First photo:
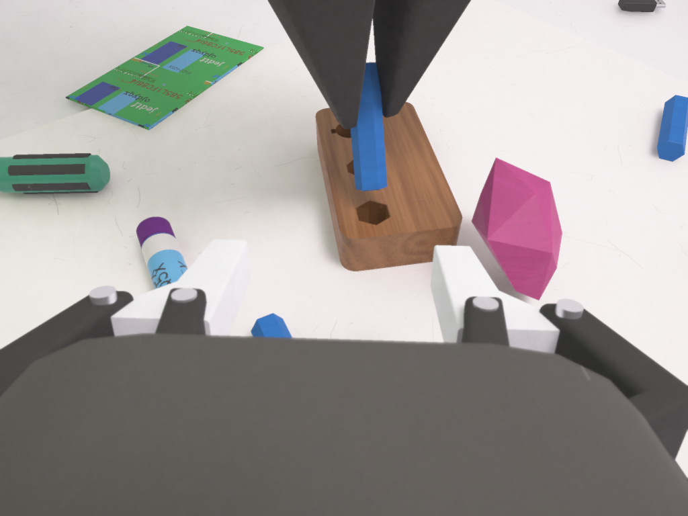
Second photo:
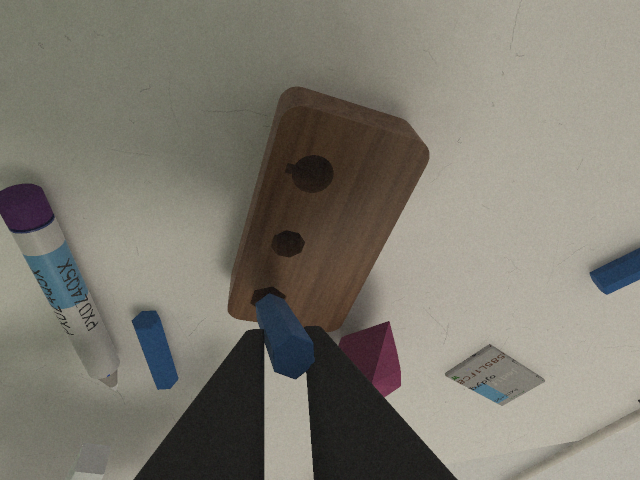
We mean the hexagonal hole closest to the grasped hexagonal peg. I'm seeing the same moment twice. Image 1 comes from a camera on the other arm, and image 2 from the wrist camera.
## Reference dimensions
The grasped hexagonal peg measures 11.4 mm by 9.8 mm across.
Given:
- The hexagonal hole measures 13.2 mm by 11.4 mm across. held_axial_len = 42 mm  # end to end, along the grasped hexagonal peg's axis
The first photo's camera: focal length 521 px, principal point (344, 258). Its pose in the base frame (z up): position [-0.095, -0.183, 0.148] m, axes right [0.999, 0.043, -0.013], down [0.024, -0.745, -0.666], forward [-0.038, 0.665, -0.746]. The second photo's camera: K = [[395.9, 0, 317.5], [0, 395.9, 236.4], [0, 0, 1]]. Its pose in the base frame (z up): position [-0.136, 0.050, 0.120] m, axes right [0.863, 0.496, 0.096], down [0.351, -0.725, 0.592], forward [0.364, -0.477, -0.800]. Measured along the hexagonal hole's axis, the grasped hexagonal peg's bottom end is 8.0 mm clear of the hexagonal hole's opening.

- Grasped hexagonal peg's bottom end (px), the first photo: (371, 188)
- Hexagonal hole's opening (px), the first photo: (372, 211)
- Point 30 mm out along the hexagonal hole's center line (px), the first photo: (375, 143)
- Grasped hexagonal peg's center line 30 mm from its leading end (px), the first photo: (364, 100)
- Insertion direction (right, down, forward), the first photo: [0.01, 0.67, 0.75]
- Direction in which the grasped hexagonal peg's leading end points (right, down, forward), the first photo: [0.09, 0.95, 0.29]
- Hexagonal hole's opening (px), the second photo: (267, 300)
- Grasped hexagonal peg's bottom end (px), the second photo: (270, 309)
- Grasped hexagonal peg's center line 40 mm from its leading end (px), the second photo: (292, 354)
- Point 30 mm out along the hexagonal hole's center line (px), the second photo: (267, 372)
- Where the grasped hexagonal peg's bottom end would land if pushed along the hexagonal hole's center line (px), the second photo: (270, 292)
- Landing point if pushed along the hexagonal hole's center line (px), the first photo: (370, 204)
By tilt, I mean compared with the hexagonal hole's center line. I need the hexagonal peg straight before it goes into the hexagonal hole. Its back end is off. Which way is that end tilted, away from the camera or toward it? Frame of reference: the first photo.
Away from the camera.
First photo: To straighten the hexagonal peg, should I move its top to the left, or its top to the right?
Top to the right
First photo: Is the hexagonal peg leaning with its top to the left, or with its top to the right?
Top to the left
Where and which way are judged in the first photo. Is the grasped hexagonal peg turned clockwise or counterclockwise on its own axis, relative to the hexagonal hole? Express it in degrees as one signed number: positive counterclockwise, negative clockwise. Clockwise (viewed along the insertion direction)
17
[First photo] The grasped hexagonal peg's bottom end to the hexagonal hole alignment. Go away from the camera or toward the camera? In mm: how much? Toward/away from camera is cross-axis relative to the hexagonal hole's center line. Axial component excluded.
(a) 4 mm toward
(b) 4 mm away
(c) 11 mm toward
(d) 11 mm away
a
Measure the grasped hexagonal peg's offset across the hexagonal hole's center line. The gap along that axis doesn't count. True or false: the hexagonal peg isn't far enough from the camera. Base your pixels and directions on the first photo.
False
